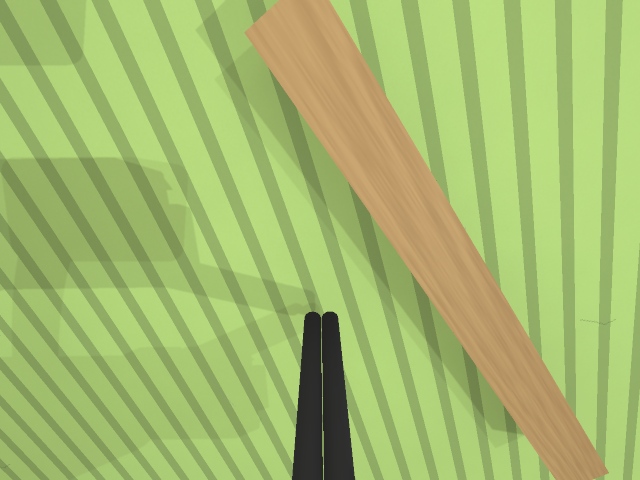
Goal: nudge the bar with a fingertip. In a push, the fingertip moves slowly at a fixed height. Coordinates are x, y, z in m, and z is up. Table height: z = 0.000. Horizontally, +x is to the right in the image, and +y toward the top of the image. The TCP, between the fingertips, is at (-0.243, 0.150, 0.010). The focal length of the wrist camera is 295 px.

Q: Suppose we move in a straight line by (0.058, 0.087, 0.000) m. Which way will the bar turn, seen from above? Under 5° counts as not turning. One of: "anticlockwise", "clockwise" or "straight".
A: clockwise

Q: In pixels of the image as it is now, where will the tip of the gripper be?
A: (539, 50)

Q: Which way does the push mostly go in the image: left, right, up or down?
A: up

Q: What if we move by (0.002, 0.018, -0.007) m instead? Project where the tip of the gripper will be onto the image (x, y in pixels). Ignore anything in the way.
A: (326, 270)

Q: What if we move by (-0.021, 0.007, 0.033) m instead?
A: (242, 381)
